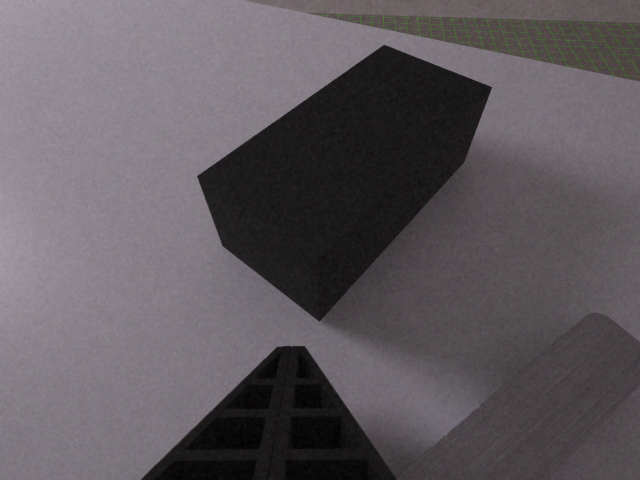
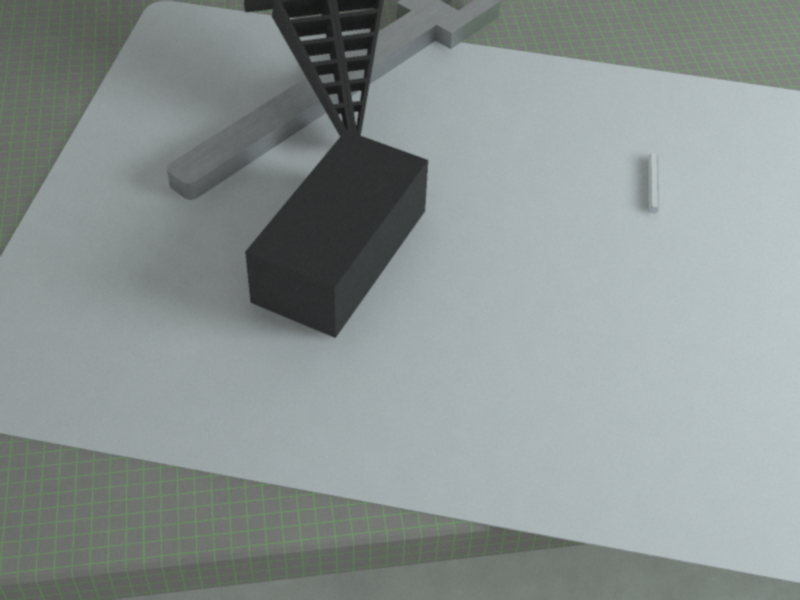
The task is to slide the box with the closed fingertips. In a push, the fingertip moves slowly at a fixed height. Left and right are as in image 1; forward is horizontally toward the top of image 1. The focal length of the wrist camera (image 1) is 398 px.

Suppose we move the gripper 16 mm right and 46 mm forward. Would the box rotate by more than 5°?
No.
